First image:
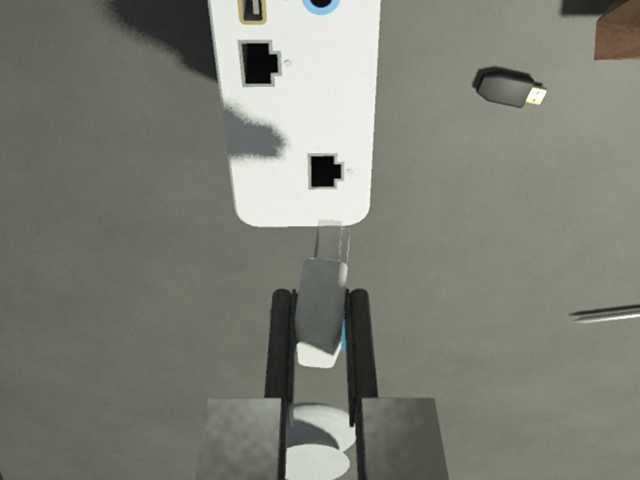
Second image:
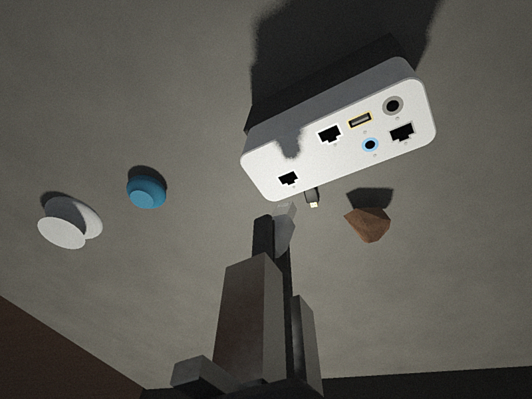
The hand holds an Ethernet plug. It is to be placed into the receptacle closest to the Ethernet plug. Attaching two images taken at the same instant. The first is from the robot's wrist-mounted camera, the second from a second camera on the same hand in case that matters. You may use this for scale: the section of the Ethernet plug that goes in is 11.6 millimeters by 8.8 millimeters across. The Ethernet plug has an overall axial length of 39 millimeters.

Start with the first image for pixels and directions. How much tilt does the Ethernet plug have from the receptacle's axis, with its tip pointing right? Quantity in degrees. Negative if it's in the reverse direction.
+7

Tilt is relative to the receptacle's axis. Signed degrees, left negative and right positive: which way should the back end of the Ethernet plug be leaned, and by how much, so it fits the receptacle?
+7°

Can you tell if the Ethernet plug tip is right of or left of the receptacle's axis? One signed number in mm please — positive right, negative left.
+2

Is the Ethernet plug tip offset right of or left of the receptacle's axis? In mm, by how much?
Right, 2 mm

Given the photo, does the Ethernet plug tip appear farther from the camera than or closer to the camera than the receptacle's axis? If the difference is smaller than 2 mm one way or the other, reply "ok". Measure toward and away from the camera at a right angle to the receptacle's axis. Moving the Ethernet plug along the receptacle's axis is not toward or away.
ok

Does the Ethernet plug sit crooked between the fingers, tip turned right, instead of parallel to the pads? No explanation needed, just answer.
Yes

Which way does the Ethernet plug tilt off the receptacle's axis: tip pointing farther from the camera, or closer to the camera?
Closer

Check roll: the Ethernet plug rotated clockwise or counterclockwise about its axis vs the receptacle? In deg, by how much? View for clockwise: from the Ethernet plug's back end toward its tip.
Clockwise, 1 degree
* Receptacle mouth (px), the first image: (322, 171)
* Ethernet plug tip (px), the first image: (330, 231)
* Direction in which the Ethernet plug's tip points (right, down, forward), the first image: [0.10, -0.81, 0.58]
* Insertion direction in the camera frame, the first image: [-0.01, -0.69, 0.73]
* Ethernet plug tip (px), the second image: (286, 206)
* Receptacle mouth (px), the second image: (287, 177)
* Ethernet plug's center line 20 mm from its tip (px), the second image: (276, 229)
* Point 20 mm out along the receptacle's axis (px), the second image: (286, 196)
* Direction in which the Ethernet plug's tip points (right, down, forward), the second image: [0.31, -0.61, 0.73]
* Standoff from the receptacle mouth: 28 mm
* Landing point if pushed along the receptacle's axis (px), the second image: (288, 180)
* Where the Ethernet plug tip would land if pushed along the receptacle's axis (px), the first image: (328, 172)
